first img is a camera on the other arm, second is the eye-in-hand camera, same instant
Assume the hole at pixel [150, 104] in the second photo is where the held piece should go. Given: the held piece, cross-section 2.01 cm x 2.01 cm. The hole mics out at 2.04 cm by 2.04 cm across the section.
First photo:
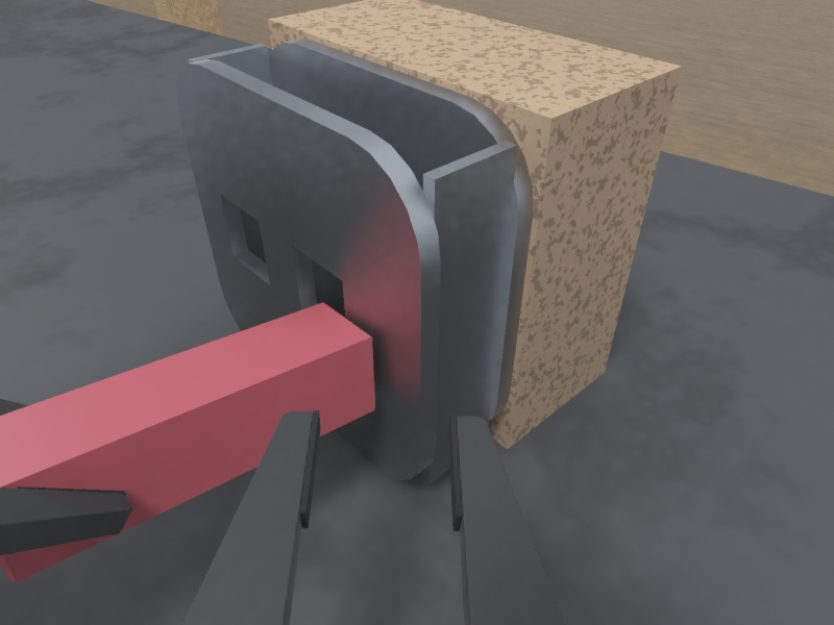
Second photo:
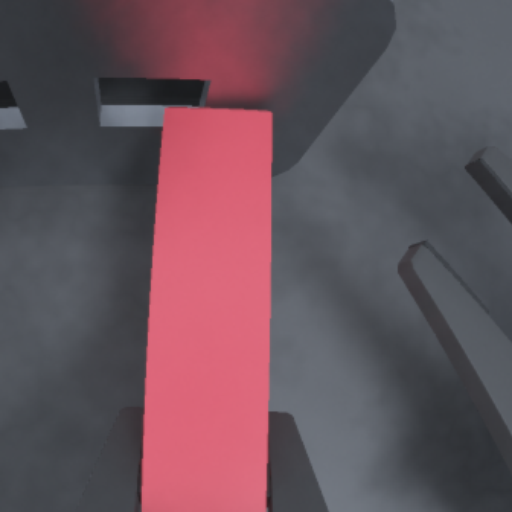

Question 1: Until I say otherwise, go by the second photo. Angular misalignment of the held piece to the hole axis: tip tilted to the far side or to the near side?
far side
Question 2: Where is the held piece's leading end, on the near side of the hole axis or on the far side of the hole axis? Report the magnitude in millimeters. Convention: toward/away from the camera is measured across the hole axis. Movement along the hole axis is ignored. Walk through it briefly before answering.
The second photo: tip at (217, 131), hole at (150, 104)
The first photo: tip at (351, 354), hole at (320, 297)
Let g be the gap along the axis, d the offset away from the second photo's camera, and s the offset to the right in the second photo
s ≈ 13.0 mm
In the second photo it looks 5.3 mm out along the axis: 0.89 g + 0.45 d - 0.03 s = 5.3
In the first photo it looks 15.4 mm across the axis (down is positive): 0.81 d + 0.59 s = 15.4
Solving: g = 1.6 mm, d = 9.5 mm
So: 9.5 mm to the far side
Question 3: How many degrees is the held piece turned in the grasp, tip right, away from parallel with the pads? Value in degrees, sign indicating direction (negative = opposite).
0
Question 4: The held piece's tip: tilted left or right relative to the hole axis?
right
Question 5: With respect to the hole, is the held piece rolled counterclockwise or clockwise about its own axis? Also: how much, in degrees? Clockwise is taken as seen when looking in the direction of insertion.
7 degrees counterclockwise
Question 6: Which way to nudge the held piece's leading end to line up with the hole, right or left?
left
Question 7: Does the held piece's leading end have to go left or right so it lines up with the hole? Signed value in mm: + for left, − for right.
13.0
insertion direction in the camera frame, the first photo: [0.74, -0.42, 0.53]
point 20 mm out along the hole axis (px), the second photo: (149, 204)
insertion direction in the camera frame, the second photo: [-0.03, -1.00, 0.09]
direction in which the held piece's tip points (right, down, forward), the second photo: [0.03, -0.98, 0.18]
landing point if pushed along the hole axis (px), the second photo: (217, 124)
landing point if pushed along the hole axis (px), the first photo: (357, 351)
